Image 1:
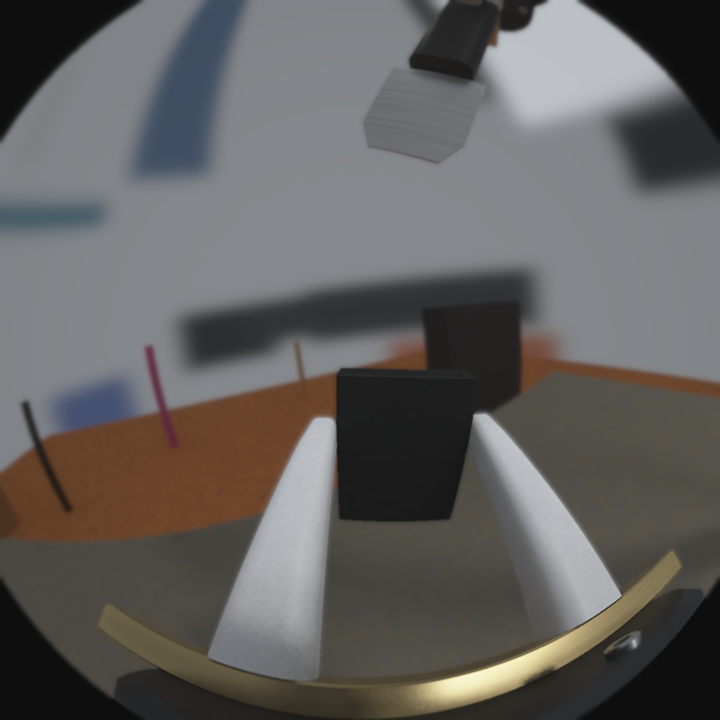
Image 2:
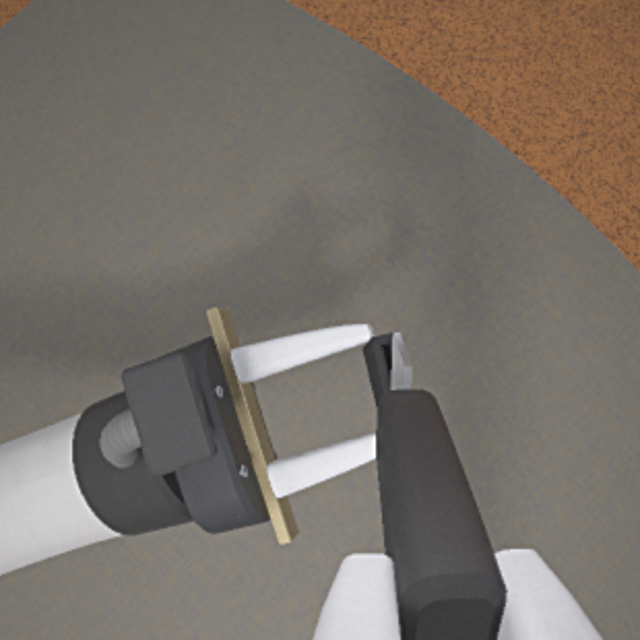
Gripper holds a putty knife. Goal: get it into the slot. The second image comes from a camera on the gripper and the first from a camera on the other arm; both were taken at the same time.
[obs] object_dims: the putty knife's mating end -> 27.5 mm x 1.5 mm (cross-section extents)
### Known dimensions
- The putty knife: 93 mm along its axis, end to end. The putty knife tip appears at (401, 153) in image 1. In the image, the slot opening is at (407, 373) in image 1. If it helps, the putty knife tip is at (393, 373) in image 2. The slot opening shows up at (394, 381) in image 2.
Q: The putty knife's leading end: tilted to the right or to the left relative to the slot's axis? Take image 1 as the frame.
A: Left
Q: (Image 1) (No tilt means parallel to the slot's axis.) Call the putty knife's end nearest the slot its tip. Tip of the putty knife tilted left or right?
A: Left
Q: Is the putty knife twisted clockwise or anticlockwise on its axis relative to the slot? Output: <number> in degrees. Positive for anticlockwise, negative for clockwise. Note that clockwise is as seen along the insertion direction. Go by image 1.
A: -13
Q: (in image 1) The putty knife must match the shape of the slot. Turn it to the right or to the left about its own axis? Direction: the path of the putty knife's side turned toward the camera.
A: Right
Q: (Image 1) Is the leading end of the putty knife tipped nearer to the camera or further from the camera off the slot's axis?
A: Further
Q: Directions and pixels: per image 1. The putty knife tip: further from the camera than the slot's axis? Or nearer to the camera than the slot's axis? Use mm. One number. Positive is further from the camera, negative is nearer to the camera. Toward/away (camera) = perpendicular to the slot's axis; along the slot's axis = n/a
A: -7.6
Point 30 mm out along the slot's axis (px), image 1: (410, 256)
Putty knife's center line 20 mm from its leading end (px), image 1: (425, 102)
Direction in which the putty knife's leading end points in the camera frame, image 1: [-0.36, 0.88, 0.31]
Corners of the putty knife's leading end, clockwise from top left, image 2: (392, 340), (395, 340), (393, 405), (390, 405)
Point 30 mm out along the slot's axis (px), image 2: (406, 379)
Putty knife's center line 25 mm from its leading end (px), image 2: (401, 410)
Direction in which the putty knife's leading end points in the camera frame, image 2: [0.03, -0.44, 0.90]
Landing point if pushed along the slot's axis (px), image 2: (374, 379)
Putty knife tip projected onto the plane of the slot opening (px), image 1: (400, 380)
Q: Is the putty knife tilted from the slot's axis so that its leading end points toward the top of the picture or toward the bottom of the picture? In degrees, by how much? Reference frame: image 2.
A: 22° up
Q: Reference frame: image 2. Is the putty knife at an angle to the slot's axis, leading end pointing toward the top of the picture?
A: Yes
